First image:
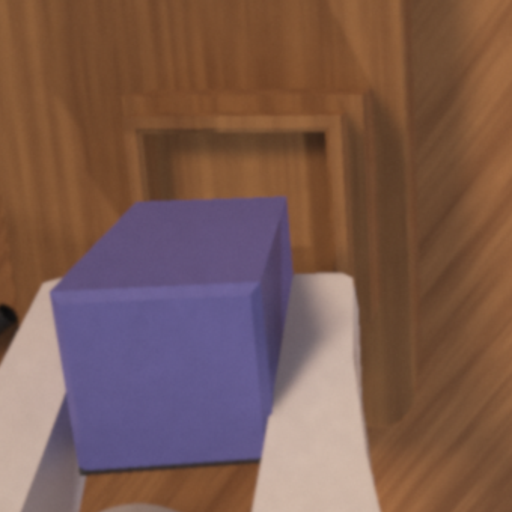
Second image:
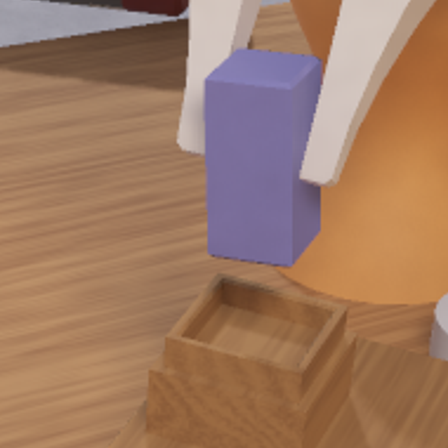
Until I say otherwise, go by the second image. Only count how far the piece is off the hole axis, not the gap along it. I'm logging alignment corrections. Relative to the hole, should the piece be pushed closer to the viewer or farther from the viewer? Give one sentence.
It should be pushed closer to the viewer.
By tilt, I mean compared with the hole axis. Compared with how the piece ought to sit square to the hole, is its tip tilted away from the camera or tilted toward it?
Toward it
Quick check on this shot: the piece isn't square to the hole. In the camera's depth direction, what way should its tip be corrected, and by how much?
Away from the camera, 4°
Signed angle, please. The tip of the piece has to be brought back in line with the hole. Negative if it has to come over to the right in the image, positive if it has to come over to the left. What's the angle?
6°
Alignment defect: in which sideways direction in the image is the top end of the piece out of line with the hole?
Left
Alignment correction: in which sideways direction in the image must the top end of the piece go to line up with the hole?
Right
